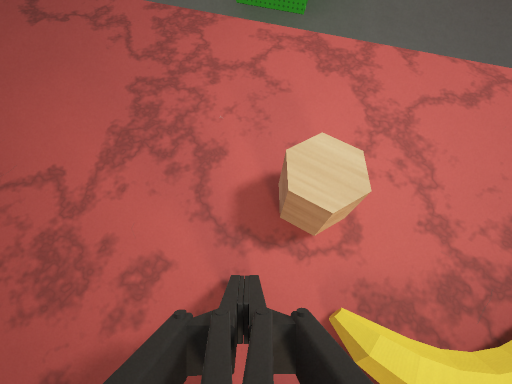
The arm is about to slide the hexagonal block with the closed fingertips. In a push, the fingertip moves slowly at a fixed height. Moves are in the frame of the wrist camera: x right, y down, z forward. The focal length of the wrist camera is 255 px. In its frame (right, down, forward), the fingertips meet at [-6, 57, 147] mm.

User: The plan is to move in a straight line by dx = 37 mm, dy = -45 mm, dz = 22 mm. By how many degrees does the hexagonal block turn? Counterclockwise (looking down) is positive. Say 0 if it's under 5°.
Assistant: 0

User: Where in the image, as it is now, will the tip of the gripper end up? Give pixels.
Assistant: [301, 210]
